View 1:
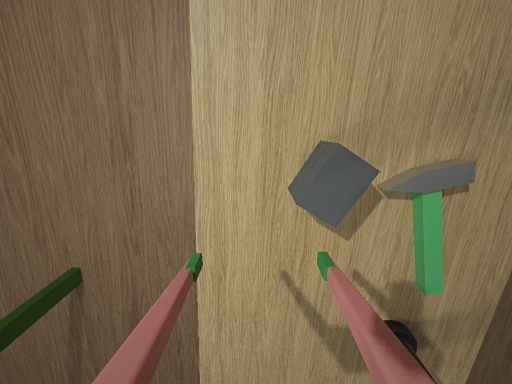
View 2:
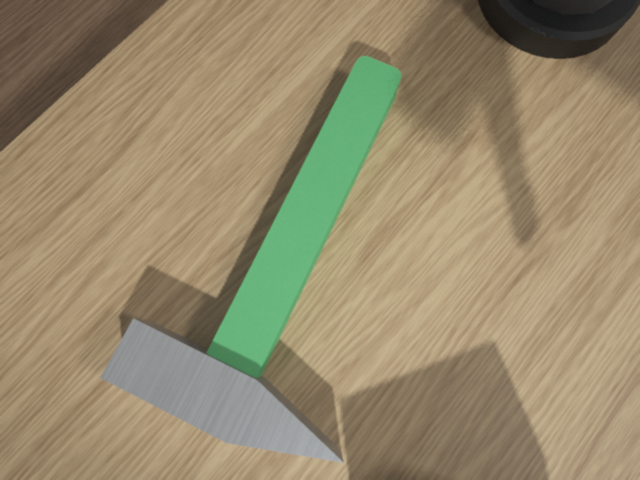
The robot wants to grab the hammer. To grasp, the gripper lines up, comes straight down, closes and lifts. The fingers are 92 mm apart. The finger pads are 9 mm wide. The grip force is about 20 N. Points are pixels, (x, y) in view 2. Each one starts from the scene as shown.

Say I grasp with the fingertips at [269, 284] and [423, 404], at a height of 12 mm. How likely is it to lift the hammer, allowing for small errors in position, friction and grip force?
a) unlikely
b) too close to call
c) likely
a

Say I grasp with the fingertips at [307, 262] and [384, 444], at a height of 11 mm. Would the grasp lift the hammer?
No.

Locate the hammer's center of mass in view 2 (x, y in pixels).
[222, 371]
